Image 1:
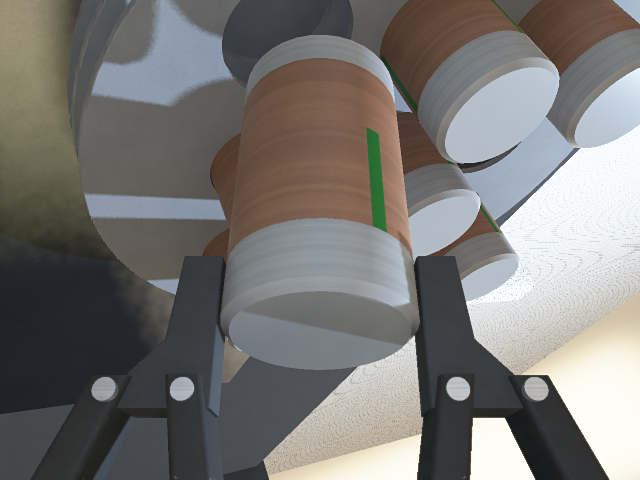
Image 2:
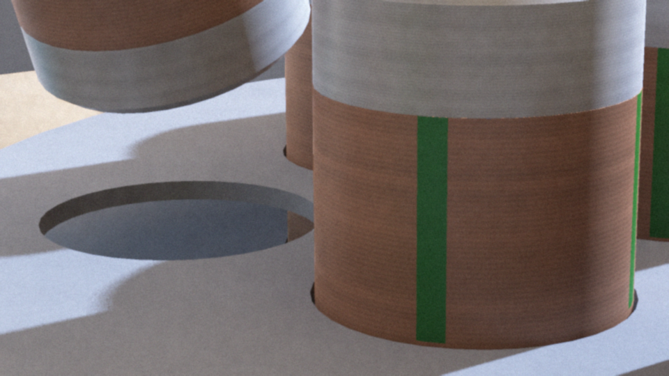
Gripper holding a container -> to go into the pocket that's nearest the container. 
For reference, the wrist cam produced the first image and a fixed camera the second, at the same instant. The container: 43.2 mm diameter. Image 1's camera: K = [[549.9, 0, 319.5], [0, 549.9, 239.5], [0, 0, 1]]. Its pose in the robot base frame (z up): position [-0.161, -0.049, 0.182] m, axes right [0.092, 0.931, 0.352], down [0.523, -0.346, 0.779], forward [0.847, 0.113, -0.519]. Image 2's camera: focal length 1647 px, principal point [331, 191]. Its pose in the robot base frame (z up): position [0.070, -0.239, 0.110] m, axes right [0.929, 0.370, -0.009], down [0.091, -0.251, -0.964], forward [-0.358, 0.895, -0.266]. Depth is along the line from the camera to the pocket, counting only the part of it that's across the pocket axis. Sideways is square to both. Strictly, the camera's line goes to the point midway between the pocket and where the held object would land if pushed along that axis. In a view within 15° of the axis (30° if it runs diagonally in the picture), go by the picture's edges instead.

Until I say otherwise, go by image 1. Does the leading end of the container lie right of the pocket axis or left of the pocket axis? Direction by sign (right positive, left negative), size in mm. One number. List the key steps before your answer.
Leading end at [320, 94], pocket at [289, 39]
Gap along the axis ≈ 27.6 mm
Pushed straight in, it lands at [289, 39]
Its miss has a component of 0.3 px right
Scale that way ≈ 3.13 px/mm
Offset = 0.3 / 3.13 = 0.1 mm
Answer: 0.1

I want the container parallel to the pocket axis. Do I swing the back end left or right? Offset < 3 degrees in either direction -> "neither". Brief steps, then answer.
Leading end at [320, 94]
50 mm back along its center line: [320, 231]
If it were straight, that would be at [390, 222]
The difference has a component of 64.8 px left
At about 4.05 px/mm, that's 64.8 / 4.05 = 16.0 mm
Its back end leans asin(16.0 / 50) = 19° that way, so its leading end points right
Answer: right

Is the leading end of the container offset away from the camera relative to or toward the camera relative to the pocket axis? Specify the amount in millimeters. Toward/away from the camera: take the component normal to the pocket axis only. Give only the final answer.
0.0 mm

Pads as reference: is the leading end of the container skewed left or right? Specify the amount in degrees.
0 degrees

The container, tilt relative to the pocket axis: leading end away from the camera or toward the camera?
away

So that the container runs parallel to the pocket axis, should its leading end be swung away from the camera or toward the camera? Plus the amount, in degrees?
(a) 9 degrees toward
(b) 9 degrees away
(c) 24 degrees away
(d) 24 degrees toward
a
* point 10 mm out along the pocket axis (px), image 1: [299, 58]
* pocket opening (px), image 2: [180, 217]
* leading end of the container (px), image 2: [175, 45]
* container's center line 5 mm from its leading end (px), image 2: [167, 17]
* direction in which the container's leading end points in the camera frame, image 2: [0.19, 0.82, 0.54]
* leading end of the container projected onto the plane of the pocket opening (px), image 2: [181, 217]

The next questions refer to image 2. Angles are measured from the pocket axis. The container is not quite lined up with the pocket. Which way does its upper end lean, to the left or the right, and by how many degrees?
To the left, 12°

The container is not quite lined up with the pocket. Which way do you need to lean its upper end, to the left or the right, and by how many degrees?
To the right, 12°
